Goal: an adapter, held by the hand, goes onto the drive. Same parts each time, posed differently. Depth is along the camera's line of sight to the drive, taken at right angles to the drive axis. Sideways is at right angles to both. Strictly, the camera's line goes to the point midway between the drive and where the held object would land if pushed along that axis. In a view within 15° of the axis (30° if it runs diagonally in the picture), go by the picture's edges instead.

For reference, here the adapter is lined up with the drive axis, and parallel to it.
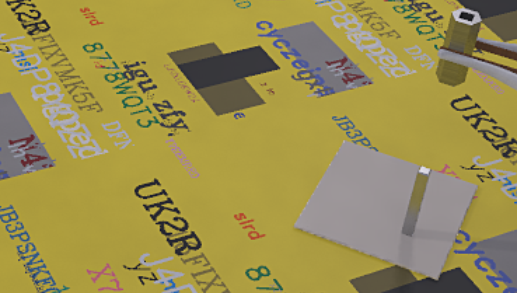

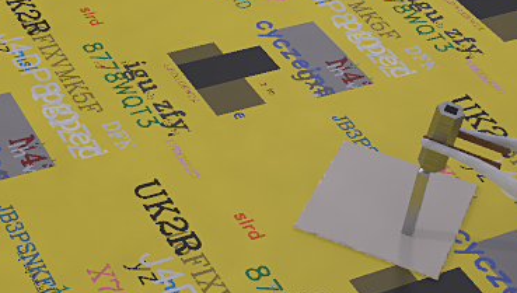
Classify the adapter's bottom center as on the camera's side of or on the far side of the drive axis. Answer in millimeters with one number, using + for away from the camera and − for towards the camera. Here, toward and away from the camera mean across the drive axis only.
0
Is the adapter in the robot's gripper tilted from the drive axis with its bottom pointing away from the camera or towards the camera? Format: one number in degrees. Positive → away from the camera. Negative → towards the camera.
-2
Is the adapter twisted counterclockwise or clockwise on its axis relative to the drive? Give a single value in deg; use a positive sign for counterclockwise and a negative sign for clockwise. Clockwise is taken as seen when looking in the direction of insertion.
1
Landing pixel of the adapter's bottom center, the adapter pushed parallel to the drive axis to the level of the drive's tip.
(428, 171)

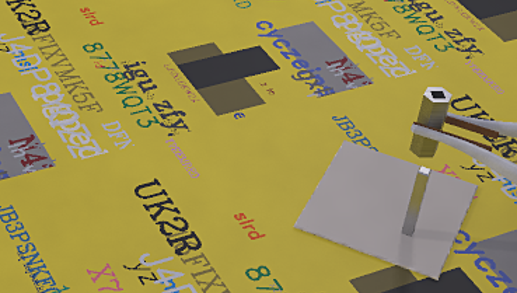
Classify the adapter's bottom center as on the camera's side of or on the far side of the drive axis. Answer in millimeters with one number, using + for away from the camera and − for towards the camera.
3
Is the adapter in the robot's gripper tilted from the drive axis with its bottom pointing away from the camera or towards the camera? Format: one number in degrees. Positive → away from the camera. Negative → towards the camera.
0
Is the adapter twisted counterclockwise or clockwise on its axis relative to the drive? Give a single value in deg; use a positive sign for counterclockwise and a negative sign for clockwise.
30
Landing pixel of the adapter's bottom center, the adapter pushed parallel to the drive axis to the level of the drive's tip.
(418, 165)
